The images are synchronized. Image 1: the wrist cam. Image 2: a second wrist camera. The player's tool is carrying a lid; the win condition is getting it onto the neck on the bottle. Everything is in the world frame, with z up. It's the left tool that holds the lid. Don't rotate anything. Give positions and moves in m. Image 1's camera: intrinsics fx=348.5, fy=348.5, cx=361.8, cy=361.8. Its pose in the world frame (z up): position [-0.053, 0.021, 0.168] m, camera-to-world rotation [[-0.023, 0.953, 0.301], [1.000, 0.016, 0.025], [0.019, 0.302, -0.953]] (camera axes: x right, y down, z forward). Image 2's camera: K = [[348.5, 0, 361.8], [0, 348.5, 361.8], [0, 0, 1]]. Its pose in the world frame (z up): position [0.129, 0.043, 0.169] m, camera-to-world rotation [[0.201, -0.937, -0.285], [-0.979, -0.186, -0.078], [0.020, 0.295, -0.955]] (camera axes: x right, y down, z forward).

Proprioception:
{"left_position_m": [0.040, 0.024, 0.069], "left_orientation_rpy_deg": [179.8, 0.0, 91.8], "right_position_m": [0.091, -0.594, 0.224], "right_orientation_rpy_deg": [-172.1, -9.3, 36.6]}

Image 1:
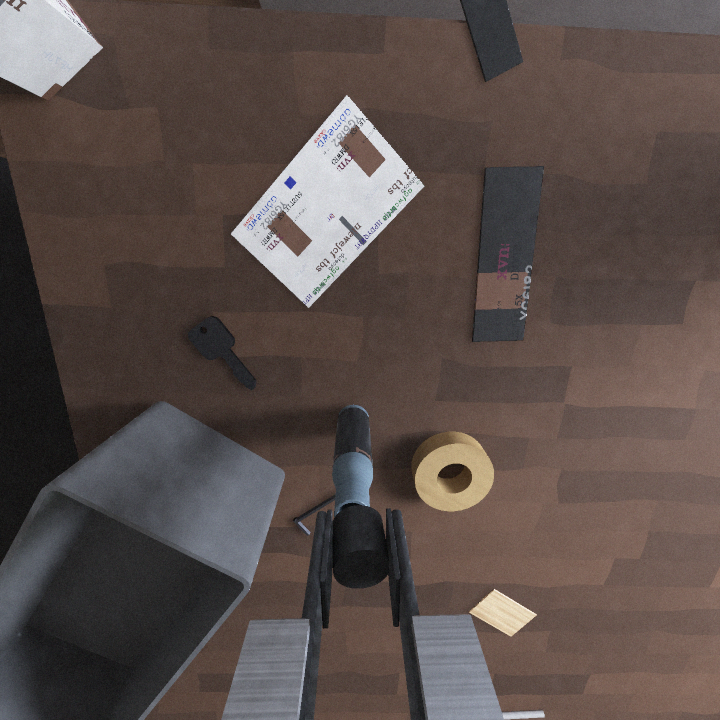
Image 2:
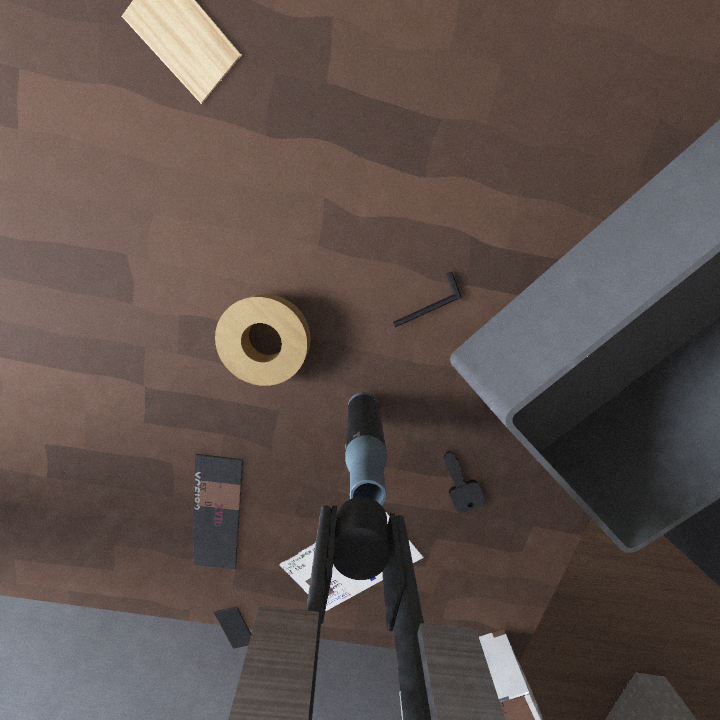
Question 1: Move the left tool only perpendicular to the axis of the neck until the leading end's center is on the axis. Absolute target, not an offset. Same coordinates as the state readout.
[0.044, 0.022, 0.069]
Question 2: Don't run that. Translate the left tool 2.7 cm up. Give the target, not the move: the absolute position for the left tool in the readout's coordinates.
[0.040, 0.024, 0.096]
